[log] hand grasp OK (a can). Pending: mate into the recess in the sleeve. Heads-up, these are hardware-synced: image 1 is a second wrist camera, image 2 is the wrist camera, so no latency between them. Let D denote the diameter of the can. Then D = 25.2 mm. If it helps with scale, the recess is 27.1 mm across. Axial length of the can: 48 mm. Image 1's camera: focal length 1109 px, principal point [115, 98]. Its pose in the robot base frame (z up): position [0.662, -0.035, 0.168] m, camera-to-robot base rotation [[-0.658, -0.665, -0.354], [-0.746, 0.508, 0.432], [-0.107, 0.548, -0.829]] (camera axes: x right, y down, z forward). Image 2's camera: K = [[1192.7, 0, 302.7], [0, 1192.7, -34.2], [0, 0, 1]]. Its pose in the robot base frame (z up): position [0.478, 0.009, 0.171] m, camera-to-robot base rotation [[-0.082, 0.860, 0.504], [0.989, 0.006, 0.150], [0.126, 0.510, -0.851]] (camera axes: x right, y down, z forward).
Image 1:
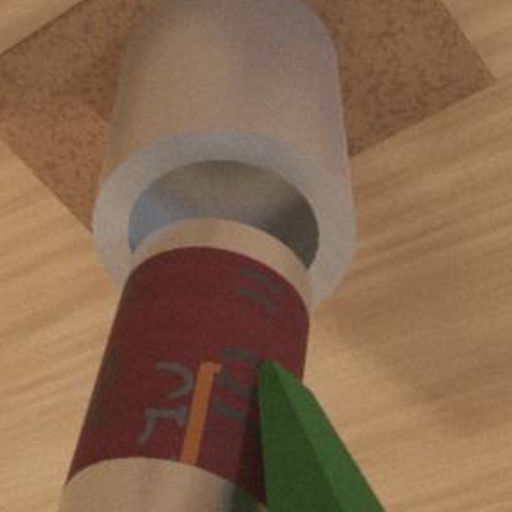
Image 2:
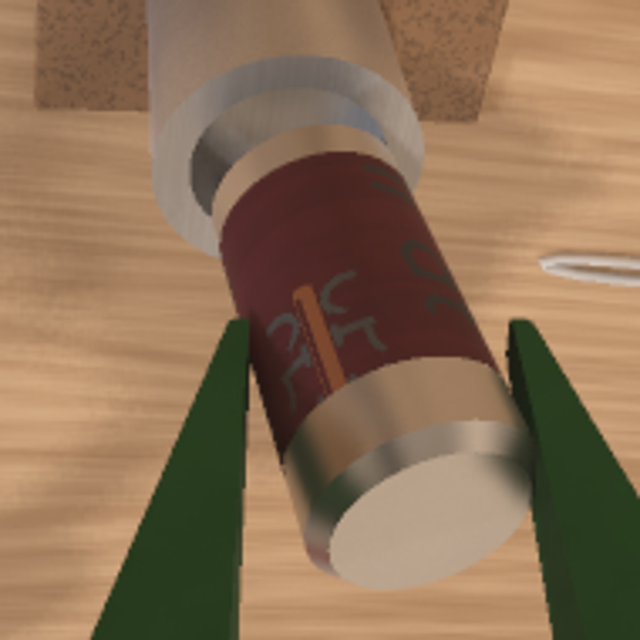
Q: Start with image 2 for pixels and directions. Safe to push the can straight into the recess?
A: Not yet. Tilt the can's tail end 7.8° left and 2.9° toward the camera, pivoting on its leading end. Shift the can 1 mm left and 1 mm away from the camera. Then push it straight in.
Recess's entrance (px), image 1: [222, 237]
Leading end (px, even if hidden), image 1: [222, 275]
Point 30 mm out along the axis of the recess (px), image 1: [215, 401]
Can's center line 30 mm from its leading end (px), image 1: [183, 461]
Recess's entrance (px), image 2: [289, 167]
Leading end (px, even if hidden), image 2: [302, 190]
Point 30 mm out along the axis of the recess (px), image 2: [319, 339]
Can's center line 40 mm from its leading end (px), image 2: [404, 450]
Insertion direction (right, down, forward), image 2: [-0.13, -0.51, 0.85]
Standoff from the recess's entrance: 6 mm
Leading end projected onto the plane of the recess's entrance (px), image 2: [296, 159]
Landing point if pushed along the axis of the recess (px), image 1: [223, 246]
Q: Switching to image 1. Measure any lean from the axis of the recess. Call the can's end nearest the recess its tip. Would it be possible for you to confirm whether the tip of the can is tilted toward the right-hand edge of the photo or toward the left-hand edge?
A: It is tilted toward the right-hand edge.
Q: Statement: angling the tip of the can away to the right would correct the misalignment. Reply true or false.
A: false
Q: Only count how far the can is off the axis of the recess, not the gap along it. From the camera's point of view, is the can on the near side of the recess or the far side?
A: The far side.
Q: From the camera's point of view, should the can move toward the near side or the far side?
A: Toward the near side.
